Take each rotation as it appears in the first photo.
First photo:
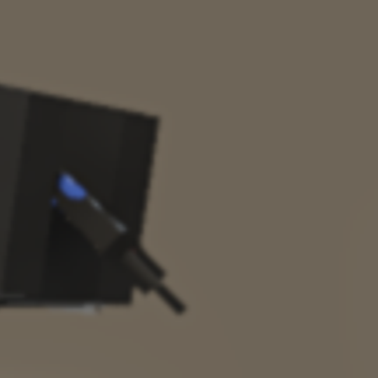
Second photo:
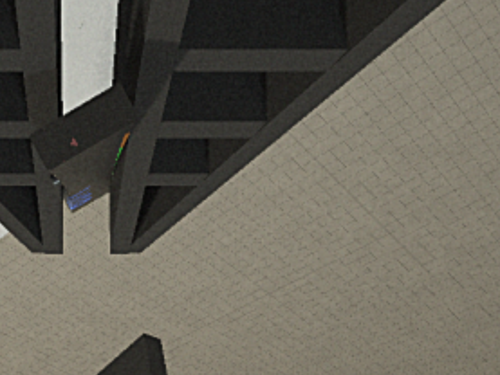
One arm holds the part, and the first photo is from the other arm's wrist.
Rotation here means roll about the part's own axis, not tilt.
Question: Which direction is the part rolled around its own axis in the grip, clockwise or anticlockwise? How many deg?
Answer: Clockwise, 29 degrees

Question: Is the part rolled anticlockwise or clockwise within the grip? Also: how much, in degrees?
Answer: Clockwise, 29 degrees
